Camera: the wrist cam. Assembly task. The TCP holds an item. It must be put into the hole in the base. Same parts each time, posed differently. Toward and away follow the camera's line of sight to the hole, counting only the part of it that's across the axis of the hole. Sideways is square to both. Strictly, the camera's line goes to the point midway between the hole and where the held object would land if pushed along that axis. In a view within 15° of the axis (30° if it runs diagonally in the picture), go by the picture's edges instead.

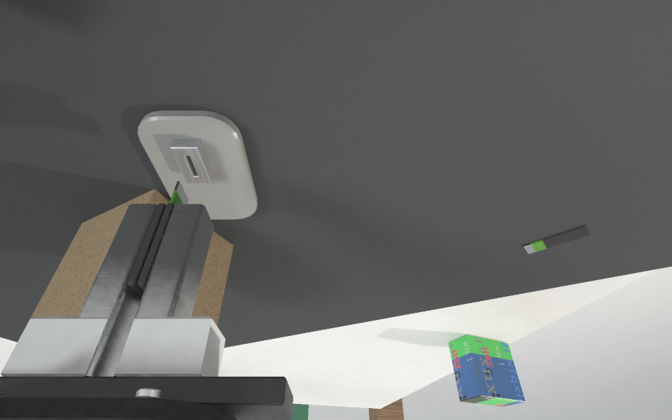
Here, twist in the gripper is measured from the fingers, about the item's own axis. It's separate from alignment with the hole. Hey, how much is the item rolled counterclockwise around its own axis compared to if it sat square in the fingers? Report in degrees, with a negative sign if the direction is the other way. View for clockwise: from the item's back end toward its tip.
0
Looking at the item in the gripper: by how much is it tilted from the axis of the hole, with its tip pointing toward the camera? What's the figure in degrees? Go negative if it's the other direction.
0
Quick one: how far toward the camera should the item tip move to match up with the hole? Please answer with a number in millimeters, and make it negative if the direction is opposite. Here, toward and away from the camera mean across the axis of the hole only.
0

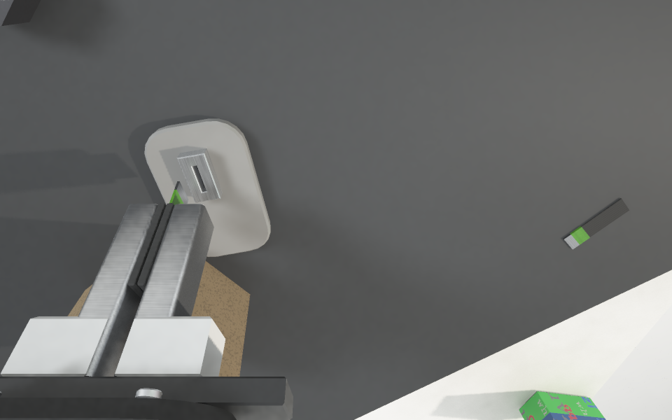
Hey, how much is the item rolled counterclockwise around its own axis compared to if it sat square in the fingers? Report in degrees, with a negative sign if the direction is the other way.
0
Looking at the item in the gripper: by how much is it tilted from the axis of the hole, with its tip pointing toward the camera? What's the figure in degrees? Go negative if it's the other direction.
20
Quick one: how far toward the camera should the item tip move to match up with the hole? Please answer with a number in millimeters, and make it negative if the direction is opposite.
4

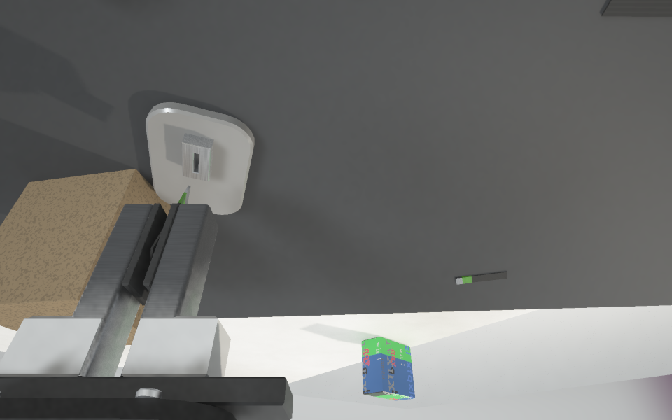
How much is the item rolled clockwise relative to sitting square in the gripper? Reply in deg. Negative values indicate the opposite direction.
22
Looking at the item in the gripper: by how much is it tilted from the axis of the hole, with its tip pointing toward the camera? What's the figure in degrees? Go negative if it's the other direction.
-13
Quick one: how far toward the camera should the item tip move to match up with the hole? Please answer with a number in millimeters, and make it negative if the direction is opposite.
6

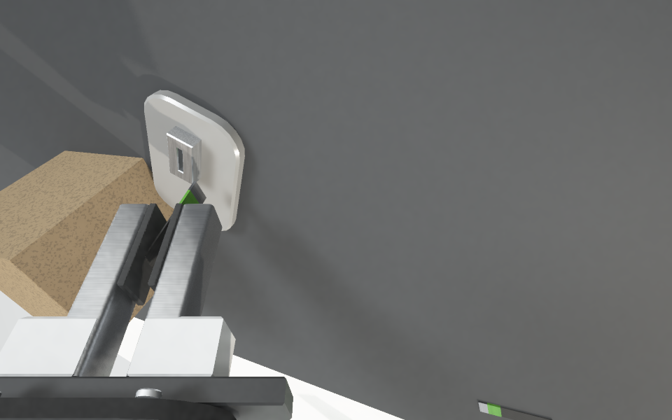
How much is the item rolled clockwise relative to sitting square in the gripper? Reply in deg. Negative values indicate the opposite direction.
-4
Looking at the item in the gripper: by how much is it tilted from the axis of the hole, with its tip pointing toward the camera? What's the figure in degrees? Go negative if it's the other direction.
8

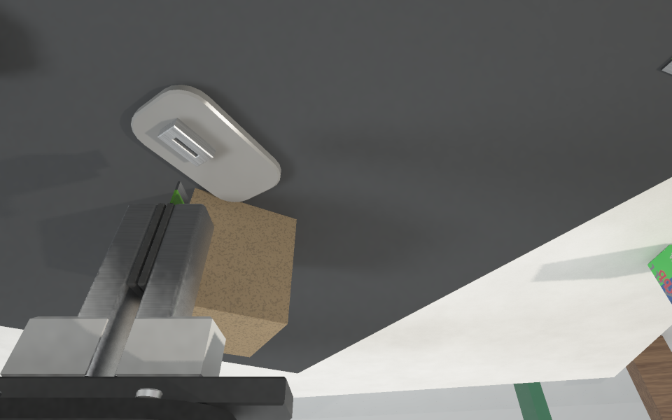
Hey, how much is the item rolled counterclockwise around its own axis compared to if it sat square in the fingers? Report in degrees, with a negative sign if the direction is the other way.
0
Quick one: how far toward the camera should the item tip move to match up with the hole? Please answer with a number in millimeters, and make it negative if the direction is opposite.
0

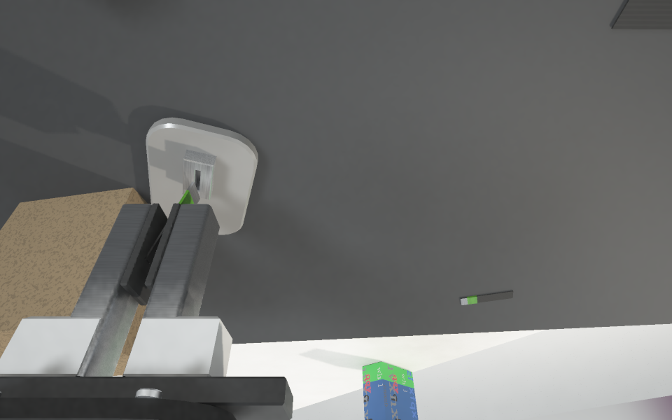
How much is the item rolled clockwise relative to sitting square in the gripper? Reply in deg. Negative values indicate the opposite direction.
6
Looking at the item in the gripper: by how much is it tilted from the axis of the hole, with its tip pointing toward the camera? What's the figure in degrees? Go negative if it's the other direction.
9
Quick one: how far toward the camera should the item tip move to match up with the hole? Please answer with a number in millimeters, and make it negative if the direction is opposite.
3

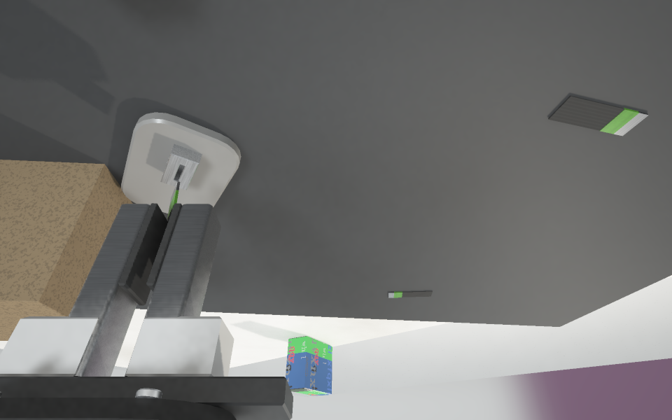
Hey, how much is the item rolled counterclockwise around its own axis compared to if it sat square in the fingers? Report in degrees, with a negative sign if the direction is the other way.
-32
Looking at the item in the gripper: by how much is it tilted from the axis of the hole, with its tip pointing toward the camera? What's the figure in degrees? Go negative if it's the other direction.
-6
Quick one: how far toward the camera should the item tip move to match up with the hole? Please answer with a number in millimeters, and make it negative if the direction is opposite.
-1

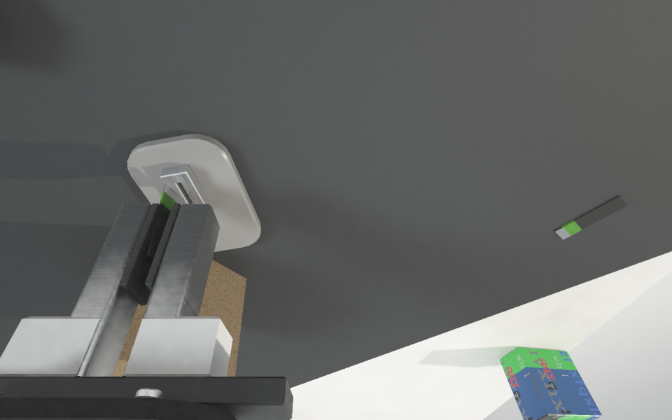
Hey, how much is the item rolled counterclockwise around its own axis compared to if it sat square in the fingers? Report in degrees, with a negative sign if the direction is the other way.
22
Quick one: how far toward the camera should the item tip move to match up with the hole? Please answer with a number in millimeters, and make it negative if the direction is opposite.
-2
